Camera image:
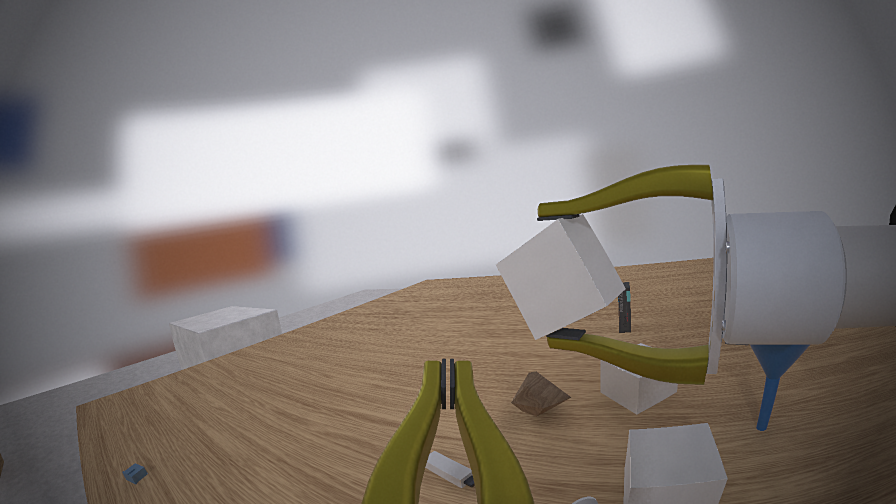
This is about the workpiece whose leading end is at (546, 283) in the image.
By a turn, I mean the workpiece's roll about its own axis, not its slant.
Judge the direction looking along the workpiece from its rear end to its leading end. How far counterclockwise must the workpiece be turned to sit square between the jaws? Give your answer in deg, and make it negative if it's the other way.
29
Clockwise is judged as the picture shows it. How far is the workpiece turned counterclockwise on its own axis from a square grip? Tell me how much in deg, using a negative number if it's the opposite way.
29
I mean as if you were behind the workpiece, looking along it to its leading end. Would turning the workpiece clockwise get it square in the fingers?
No
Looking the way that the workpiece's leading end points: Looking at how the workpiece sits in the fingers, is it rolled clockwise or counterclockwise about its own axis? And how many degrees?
Clockwise, 29°
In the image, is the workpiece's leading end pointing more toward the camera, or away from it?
Toward
